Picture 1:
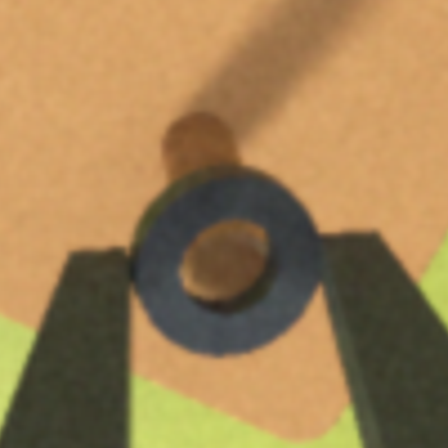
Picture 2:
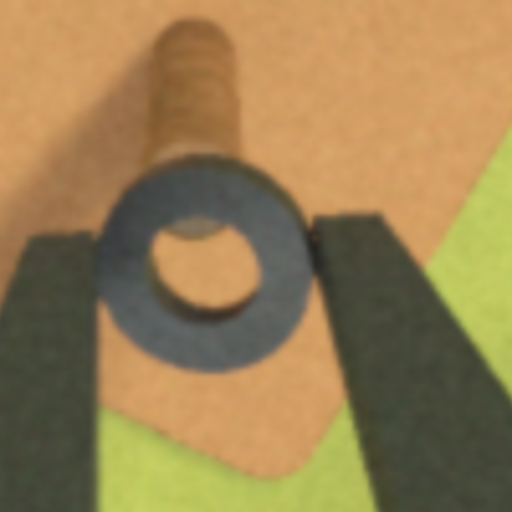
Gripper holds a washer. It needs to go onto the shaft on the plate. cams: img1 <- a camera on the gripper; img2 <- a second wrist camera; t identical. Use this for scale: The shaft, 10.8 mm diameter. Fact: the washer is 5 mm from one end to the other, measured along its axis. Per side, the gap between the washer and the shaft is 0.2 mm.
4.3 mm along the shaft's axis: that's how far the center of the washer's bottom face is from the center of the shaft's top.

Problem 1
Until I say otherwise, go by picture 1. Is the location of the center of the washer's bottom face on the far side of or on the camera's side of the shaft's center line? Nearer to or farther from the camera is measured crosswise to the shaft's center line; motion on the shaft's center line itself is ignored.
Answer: Camera's side
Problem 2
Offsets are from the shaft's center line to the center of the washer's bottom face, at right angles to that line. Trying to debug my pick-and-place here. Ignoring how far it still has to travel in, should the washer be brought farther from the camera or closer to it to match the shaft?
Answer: Farther
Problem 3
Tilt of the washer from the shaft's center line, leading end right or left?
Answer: Left
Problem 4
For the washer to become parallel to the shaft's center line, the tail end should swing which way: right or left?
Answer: Left
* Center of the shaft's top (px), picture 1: (231, 276)
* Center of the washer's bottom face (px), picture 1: (220, 252)
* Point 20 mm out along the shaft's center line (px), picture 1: (250, 350)
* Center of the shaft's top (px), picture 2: (192, 194)
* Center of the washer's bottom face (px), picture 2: (209, 254)
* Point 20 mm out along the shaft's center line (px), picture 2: (191, 273)
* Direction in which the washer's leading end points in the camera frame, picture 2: [0.19, -0.26, 0.95]
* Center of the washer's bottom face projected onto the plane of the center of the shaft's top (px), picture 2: (209, 237)
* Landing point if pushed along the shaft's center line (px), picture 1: (216, 238)
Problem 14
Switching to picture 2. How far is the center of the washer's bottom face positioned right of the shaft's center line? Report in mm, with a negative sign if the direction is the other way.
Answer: 1.7
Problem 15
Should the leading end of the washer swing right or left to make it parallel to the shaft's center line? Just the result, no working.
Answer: Left
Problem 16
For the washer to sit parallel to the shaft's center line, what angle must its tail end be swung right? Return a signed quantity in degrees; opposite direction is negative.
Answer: 10
